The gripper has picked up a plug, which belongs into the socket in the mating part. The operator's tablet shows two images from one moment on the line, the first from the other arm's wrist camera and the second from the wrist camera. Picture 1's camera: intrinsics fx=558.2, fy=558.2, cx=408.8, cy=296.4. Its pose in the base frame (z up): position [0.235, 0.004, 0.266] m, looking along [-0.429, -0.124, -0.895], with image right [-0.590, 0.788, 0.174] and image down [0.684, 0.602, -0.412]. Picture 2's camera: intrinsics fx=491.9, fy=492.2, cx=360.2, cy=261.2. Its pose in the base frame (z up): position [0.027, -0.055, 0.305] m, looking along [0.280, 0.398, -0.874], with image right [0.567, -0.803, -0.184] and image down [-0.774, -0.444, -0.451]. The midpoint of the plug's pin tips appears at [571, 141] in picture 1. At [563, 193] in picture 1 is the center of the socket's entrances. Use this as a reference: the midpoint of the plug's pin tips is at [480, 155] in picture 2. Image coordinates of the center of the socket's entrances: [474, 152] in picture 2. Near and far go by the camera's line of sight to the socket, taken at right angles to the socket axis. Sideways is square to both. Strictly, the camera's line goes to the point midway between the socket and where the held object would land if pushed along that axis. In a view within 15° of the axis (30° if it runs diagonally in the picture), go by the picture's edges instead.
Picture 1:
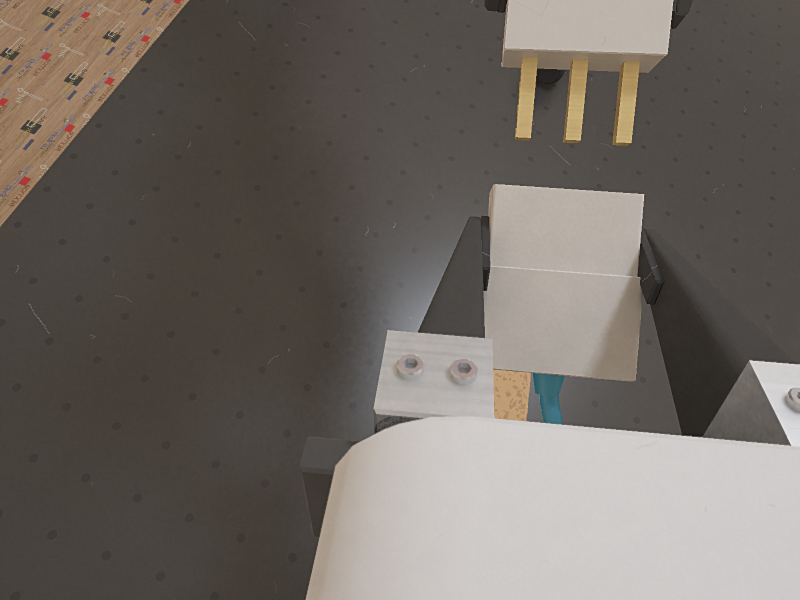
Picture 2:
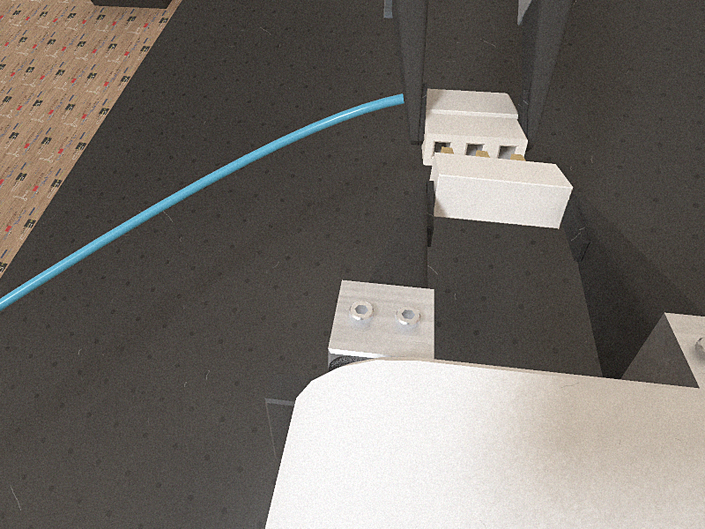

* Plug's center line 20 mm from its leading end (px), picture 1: [579, 58]
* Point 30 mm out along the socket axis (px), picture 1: [572, 76]
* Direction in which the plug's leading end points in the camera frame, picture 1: [-0.07, 0.99, 0.09]
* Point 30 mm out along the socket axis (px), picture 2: [486, 192]
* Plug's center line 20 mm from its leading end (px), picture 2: [490, 178]
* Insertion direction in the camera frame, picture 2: [0.06, -0.61, 0.79]
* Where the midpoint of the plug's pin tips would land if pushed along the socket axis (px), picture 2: [476, 141]
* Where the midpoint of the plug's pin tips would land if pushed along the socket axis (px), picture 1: [567, 190]
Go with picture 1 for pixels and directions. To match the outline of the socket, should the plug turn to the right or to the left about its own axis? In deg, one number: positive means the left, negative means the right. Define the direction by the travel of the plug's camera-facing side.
-2
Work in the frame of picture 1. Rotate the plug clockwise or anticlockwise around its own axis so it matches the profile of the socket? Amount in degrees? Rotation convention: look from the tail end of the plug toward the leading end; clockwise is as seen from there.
2 degrees anticlockwise
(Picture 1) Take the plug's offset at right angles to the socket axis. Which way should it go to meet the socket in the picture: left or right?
Left
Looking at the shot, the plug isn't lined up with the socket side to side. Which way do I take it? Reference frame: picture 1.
Left
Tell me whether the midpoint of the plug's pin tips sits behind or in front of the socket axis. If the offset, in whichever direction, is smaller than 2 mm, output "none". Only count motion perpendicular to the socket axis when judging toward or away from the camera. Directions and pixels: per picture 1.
In front
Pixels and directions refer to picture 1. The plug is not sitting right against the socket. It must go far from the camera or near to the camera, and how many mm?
Far from the camera, by 4.3 mm.
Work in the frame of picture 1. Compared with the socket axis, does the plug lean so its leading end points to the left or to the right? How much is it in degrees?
1 degree left
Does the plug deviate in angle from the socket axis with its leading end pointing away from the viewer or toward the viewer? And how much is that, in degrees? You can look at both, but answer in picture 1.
5 degrees away
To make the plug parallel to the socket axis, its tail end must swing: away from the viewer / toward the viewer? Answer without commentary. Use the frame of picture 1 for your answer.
Away
